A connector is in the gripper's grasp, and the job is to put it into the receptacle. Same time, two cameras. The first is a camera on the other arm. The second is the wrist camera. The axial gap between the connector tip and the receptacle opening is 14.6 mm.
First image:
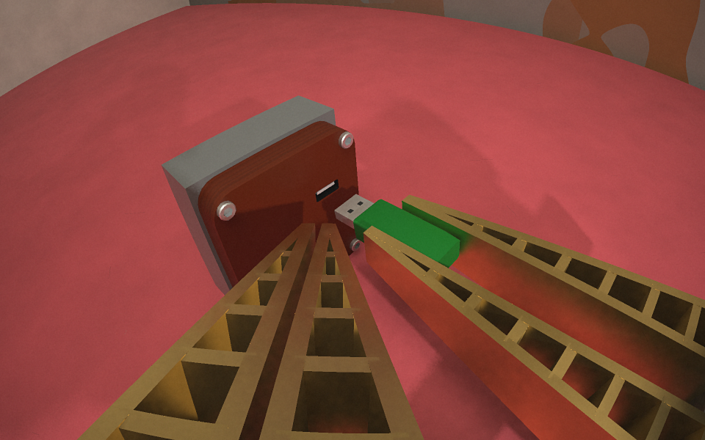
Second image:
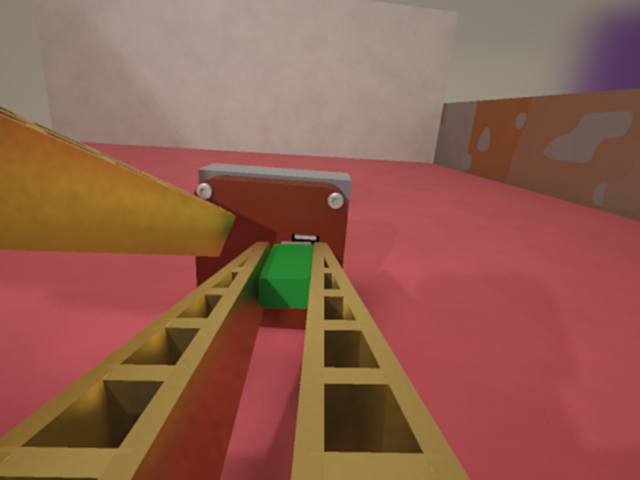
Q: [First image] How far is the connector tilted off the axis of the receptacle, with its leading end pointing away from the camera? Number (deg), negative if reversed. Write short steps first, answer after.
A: If it were straight, the connector would be seen about 54° from end-on
It's seen about 52° from end-on
Its rear end leans 54 - 52 = 2° nearer to the camera, so its leading end points further from the camera
So: 2
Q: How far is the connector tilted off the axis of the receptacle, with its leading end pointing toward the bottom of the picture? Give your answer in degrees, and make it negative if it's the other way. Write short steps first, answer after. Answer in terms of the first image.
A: Leading end at (345, 206)
30 mm back along its center line: (405, 238)
If it were straight, that would be at (405, 242)
The difference has a component of 3.2 px toward the top of the picture
At about 2.88 px/mm, that's 3.2 / 2.88 = 1.1 mm
Its rear end leans asin(1.1 / 30) = 2° that way, so its leading end points toward the bottom of the picture
So: 2
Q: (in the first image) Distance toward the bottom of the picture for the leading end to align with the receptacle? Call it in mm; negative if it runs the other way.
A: -1.5
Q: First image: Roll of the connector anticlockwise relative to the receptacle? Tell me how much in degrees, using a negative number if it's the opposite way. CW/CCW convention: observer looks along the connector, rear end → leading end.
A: 4
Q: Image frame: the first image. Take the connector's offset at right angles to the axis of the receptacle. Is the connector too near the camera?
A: Yes
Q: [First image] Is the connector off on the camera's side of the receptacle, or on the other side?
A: the camera's side
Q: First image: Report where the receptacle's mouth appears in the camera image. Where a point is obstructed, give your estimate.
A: (327, 190)
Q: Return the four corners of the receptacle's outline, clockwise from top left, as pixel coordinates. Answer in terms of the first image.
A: (315, 193), (337, 178), (338, 188), (316, 202)
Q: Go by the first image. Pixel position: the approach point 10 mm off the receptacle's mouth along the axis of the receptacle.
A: (343, 200)
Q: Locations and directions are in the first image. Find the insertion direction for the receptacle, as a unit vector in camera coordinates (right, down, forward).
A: [-0.70, -0.44, 0.56]
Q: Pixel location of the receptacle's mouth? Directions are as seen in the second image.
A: (305, 239)
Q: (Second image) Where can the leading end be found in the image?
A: (296, 246)
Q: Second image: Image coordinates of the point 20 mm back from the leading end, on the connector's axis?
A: (292, 262)
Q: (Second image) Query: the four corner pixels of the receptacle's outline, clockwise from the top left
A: (291, 233), (319, 235), (318, 246), (291, 244)
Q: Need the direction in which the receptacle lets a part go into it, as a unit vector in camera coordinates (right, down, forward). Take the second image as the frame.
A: [0.01, -0.32, 0.95]
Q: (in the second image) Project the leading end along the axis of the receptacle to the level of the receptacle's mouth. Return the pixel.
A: (298, 236)
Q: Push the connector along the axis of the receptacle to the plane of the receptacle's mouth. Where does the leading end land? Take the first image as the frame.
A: (321, 191)
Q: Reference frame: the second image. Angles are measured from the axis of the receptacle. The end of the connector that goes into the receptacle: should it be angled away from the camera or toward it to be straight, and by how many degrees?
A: Toward the camera, 3°
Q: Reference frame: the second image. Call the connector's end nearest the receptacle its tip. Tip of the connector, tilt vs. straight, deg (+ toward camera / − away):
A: -3°
